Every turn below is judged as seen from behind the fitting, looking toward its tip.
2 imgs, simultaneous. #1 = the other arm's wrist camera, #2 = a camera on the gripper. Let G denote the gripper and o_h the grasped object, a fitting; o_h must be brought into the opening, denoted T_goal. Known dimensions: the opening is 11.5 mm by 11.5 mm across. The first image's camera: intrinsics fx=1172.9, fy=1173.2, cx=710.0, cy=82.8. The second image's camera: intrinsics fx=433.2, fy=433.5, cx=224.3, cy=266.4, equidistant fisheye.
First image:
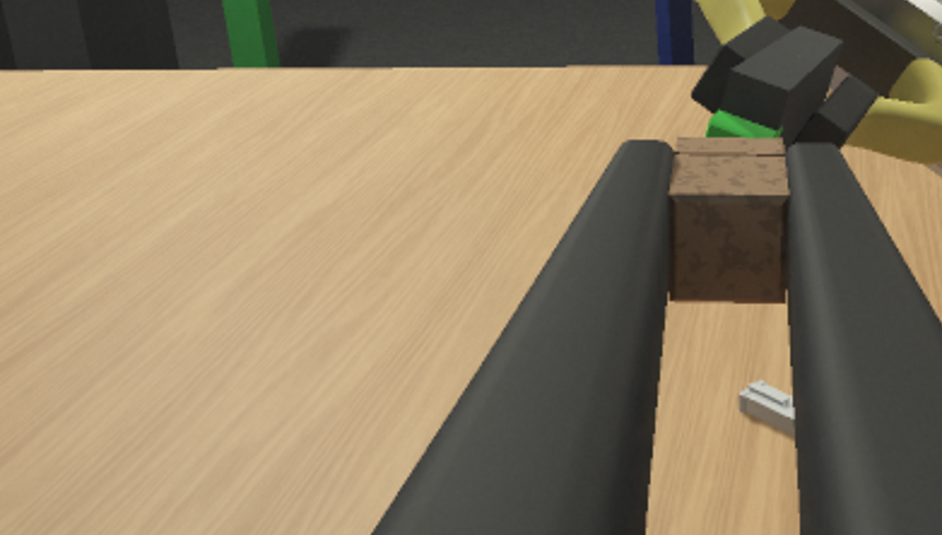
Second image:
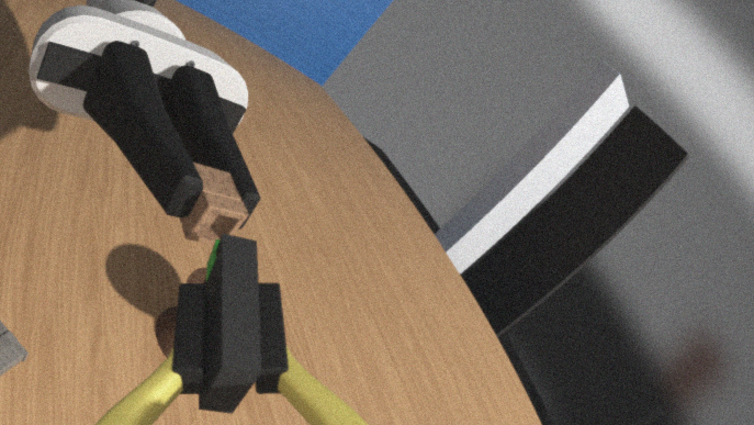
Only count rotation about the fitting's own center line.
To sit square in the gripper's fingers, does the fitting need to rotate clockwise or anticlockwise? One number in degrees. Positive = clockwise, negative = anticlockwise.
-17.0

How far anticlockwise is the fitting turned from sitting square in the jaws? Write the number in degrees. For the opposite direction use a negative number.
-17.0
